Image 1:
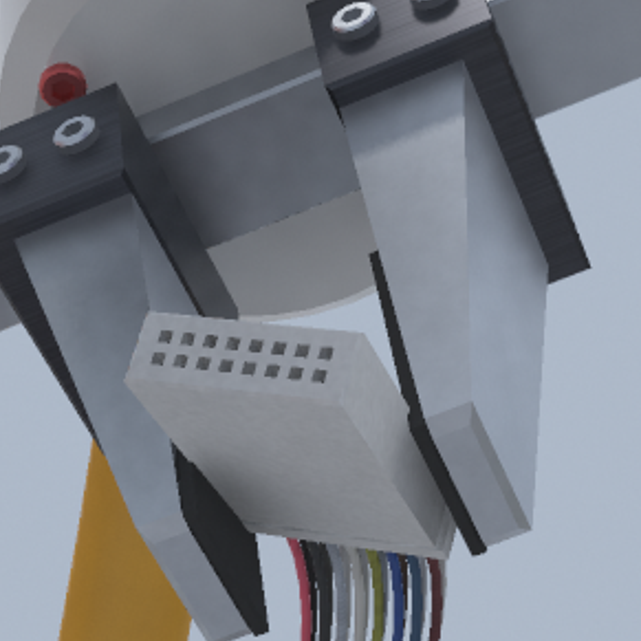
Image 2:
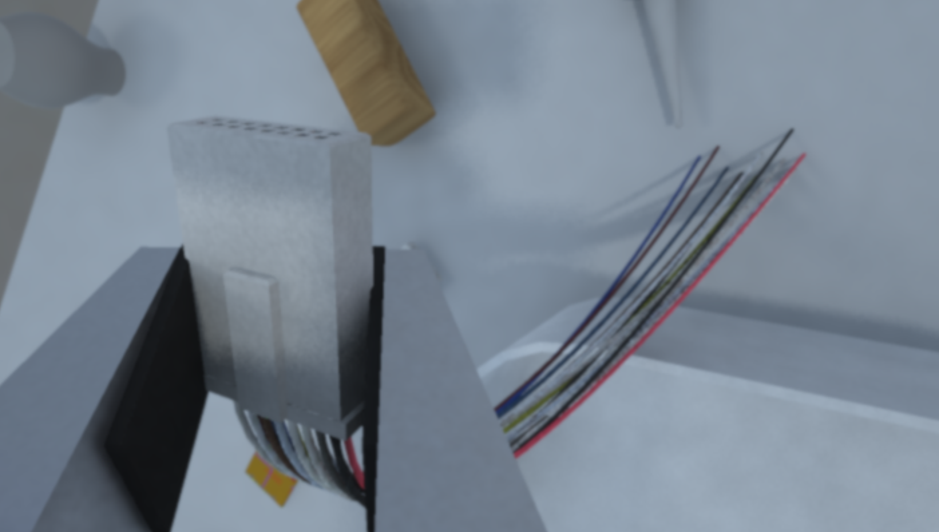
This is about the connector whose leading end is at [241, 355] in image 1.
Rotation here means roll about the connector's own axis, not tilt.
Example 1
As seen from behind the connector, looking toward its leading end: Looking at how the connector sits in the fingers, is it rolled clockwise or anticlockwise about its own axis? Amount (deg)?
29.8 deg anticlockwise
